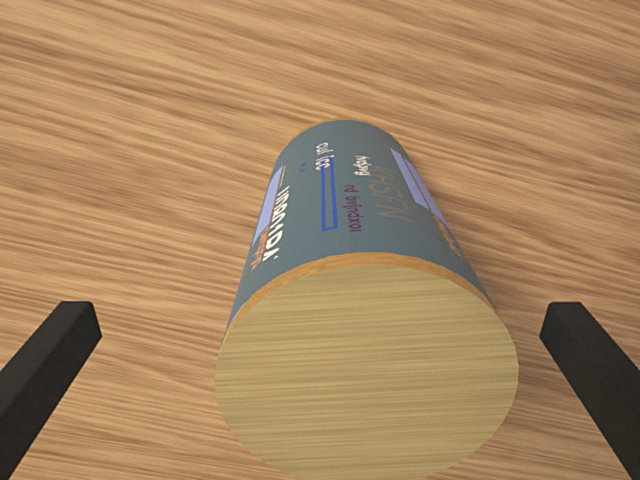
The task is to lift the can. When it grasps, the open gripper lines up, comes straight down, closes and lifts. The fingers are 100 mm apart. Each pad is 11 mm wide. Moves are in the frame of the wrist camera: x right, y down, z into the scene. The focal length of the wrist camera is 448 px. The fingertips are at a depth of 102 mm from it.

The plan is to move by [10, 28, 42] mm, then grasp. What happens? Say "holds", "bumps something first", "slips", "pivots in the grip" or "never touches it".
slips

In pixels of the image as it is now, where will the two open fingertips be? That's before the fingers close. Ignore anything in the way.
[194, 381] and [506, 382]

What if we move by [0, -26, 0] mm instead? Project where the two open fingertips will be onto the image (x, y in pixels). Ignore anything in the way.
[100, 202] and [540, 203]

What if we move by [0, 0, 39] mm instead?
[161, 295] and [479, 296]

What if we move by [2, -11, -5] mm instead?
[99, 268] and [560, 269]

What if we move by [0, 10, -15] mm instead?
[61, 381] and [580, 382]

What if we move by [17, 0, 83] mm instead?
[241, 282] and [483, 282]

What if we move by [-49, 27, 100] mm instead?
[100, 339] and [323, 339]

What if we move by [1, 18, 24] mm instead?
[145, 366] and [502, 367]
